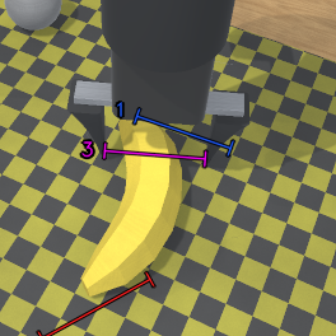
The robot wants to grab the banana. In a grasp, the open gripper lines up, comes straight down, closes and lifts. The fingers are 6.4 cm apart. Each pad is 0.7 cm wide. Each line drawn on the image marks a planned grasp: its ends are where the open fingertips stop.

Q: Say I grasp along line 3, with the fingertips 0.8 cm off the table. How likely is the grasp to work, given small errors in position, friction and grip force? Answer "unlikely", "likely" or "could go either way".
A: likely
